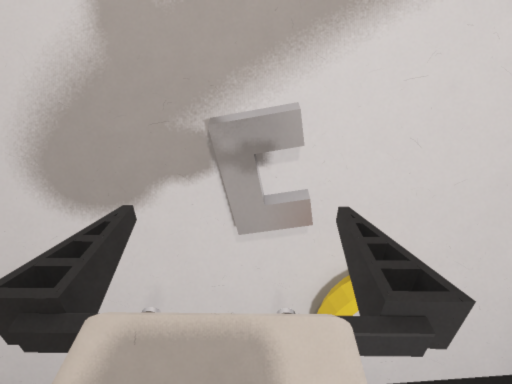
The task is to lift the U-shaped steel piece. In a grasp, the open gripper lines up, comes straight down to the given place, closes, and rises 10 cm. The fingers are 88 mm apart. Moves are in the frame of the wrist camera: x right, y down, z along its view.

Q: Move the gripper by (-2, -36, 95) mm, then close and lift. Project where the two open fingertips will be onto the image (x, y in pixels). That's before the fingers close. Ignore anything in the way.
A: (182, 156) and (300, 157)

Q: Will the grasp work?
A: Yes.

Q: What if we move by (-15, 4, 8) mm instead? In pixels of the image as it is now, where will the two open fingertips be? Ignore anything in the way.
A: (109, 220) and (300, 221)

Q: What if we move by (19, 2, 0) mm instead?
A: (177, 217) and (379, 218)
